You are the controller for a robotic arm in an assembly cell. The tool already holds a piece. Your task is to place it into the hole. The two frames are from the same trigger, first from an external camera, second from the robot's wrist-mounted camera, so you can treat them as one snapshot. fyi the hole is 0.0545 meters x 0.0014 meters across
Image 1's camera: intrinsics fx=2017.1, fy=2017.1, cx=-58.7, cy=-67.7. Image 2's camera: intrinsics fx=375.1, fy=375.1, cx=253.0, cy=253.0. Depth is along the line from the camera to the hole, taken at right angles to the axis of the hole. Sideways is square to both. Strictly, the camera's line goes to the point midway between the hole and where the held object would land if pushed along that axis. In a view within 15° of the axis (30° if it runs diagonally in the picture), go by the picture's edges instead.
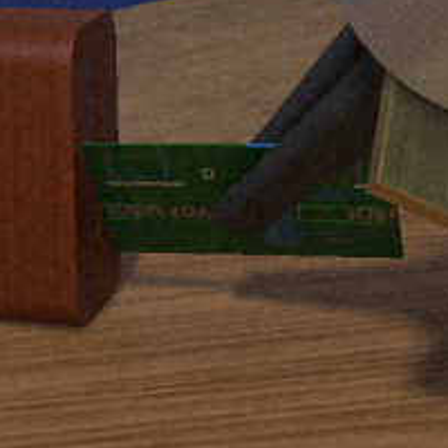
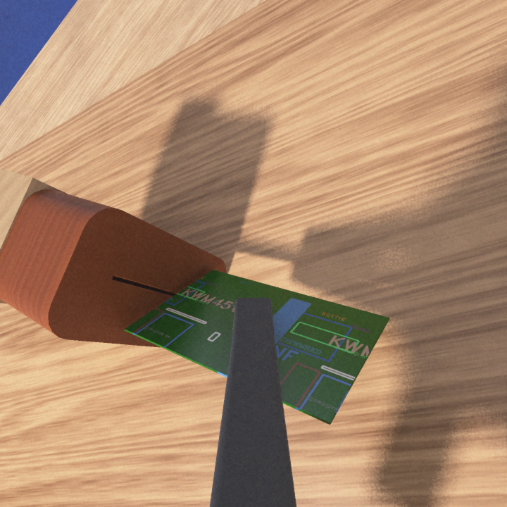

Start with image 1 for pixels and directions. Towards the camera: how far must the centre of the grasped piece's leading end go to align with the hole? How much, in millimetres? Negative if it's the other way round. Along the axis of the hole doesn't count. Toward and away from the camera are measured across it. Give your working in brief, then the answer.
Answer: Image 1: tip at [98, 199], hole at [97, 173]
Image 2: tip at [173, 296], hole at [162, 291]
Let g be the gap along the axis, d the offset away from image 1's camera, and s the offset downward in image 1
s ≈ 7.4 mm
In image 1 it looks 0.8 mm out along the axis: 0.96 g + 0.27 d = 0.8
In image 2 it looks 0.0 mm across the axis (down is positive): -0.98 d + 0.17 s = 0.0
Solving: g = 0.5 mm, d = 1.3 mm
So: 1.3
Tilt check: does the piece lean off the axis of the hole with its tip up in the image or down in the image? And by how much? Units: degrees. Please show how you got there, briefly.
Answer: Tip at [98, 199]
50 mm back along its center line: [269, 201]
If it were straight, that would be at [267, 209]
The difference has a component of 8.3 px up in the image
At about 3.52 px/mm, that's 8.3 / 3.52 = 2.4 mm
Its tail end leans asin(2.4 / 50) = 3° that way, so its tip points down in the image
So: 3° down
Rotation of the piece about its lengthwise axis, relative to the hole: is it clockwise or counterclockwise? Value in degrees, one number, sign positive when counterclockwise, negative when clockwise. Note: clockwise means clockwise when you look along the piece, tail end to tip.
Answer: 40
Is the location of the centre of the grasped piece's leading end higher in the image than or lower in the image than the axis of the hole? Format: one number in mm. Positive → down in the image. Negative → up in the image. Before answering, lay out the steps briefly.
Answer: Tip at [98, 199], hole at [97, 173]
Gap along the axis ≈ 0.5 mm
Pushed straight in, it lands at [97, 198]
Its miss has a component of 25.3 px down in the image
Scale that way ≈ 3.42 px/mm
Offset = 25.3 / 3.42 = 7.4 mm
So: 7.4
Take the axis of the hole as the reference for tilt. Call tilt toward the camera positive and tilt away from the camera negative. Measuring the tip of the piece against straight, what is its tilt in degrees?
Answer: +3°
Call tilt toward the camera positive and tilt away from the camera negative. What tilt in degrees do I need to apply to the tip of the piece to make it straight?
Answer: -3°
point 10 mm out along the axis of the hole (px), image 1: [130, 175]
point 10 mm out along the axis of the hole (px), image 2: [179, 299]
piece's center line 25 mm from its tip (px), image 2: [217, 311]
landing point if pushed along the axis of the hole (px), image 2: [173, 296]
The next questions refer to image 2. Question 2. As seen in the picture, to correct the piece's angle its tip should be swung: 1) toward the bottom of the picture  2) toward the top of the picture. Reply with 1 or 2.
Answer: 2
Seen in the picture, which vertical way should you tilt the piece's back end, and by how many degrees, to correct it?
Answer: Down, 3°
